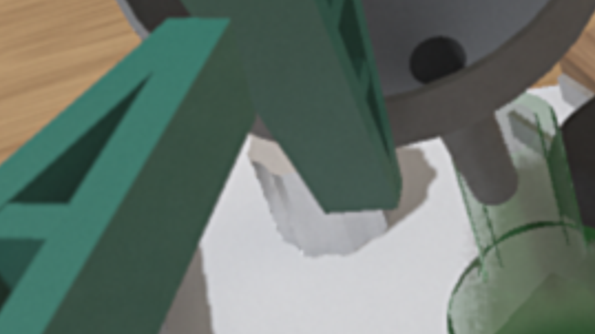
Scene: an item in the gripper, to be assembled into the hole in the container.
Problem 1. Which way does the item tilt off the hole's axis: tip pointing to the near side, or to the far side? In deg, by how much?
20 degrees to the far side
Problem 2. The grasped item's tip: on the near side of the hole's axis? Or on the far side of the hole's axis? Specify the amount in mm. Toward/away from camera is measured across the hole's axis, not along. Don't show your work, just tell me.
13.3 mm to the near side
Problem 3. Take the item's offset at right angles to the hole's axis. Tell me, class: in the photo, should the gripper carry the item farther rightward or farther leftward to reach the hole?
It should carry it farther rightward.
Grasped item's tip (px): [494, 183]
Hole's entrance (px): [501, 129]
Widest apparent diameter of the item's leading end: 50 px
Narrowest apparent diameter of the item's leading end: 44 px
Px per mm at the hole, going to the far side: 4.7
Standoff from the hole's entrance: 2.9 mm
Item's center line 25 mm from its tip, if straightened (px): [458, 54]
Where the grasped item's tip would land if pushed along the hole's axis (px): [498, 197]
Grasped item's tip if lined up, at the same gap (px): [498, 115]
